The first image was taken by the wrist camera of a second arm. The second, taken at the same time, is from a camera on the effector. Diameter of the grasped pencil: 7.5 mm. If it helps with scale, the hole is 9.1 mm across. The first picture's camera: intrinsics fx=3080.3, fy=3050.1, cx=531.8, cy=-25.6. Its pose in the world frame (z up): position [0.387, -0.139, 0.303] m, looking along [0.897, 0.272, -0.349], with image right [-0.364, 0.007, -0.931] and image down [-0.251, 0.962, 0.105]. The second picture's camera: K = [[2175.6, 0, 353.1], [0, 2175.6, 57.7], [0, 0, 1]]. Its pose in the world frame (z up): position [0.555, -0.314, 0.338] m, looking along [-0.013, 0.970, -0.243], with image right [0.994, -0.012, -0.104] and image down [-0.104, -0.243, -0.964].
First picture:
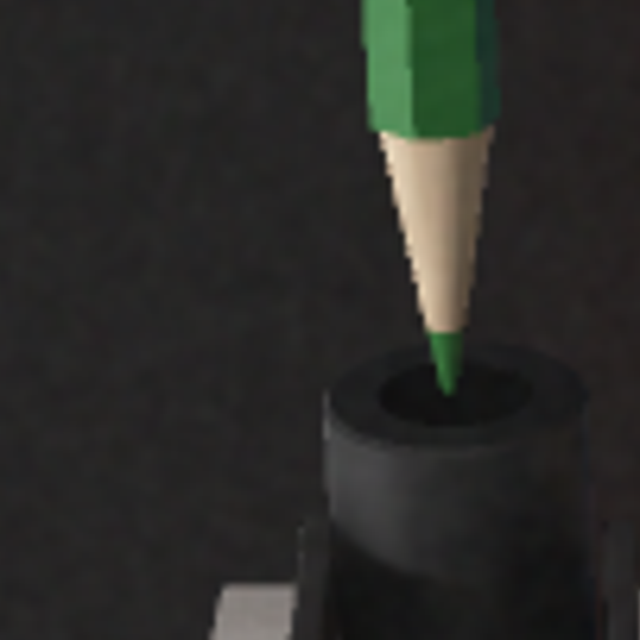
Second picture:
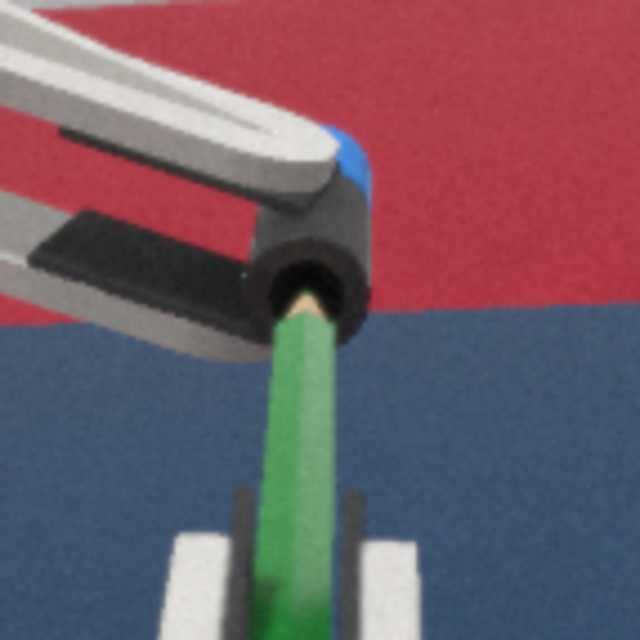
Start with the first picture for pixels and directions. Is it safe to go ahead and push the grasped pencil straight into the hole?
Yes. It's lined up and straight, so guide it straight in.
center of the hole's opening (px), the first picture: (455, 392)
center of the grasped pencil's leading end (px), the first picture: (449, 390)
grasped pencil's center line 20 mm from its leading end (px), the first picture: (432, 68)
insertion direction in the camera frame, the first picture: [0.03, 0.95, 0.30]
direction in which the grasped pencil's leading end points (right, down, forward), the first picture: [0.04, 0.96, 0.29]
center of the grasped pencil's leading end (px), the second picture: (307, 293)
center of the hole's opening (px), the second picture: (306, 296)
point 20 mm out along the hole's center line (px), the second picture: (301, 353)
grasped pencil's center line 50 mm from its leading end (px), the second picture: (299, 454)
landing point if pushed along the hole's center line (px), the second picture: (307, 293)
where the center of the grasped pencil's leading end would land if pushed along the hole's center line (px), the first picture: (449, 393)
